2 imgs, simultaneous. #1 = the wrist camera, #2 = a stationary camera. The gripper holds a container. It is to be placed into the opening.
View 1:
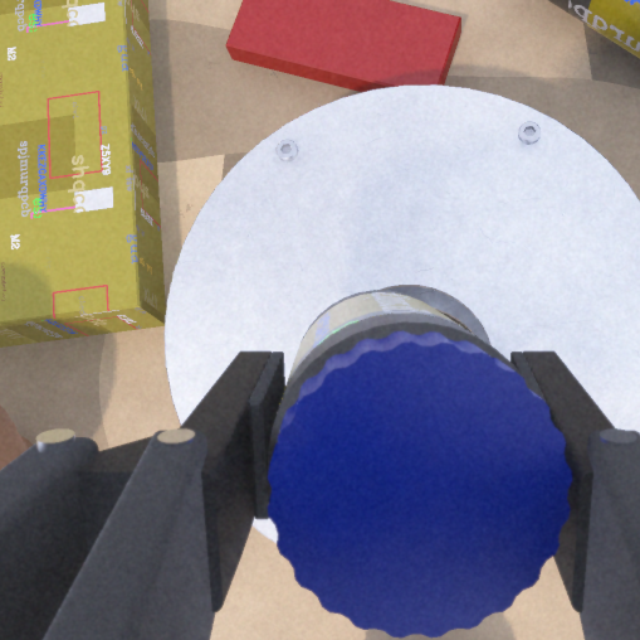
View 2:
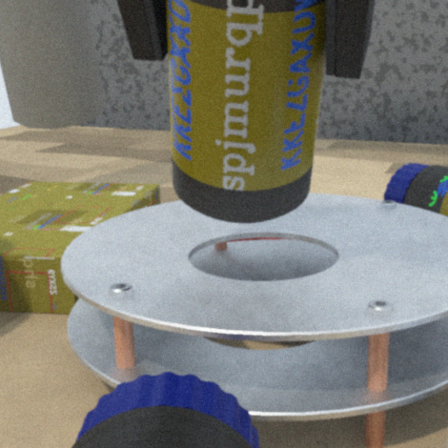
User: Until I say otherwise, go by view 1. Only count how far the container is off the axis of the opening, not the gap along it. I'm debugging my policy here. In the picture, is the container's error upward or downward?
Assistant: Downward

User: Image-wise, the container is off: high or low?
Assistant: Low

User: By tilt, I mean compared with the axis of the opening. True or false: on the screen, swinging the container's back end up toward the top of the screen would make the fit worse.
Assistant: False

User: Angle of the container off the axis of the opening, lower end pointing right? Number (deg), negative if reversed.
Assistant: -8

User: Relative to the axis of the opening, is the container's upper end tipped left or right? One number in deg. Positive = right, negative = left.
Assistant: 8
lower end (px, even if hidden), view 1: (379, 374)
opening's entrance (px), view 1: (406, 368)
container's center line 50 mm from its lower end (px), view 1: (395, 419)
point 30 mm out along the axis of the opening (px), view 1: (398, 343)
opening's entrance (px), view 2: (263, 254)
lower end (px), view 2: (241, 186)
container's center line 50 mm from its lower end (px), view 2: (249, 16)
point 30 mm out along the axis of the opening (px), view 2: (262, 156)
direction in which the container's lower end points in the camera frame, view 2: [-0.06, 0.79, 0.61]
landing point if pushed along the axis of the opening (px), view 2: (242, 258)
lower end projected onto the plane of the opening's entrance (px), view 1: (387, 390)
